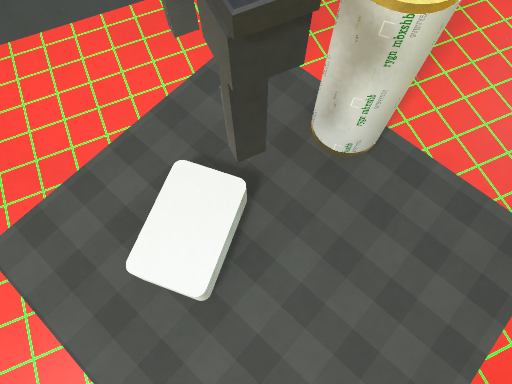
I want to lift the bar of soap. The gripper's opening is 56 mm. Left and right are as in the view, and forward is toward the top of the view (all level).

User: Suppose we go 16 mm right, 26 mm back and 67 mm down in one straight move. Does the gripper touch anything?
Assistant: No
